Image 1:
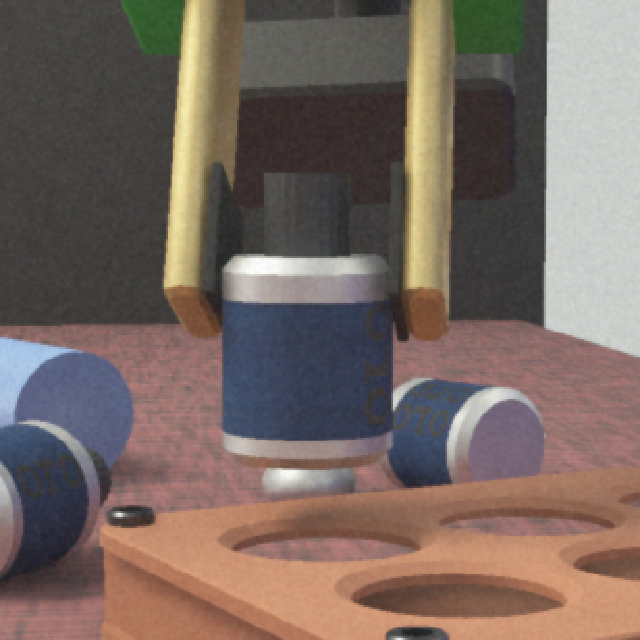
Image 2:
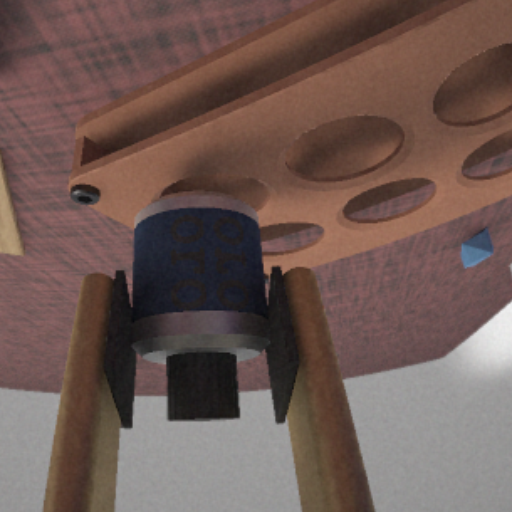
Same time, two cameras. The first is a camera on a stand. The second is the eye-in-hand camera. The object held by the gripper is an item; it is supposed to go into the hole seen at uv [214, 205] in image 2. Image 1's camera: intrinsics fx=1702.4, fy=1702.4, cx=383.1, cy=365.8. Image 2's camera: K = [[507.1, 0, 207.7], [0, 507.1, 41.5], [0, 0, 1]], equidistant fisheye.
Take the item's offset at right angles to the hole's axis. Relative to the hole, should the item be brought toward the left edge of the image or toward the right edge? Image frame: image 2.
It should be brought toward the right edge.
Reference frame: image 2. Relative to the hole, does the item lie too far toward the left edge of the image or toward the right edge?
It lies too far toward the left edge.
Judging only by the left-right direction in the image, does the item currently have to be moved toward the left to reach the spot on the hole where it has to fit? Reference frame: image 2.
No
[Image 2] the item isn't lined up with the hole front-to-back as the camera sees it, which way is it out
forward, toward the camera
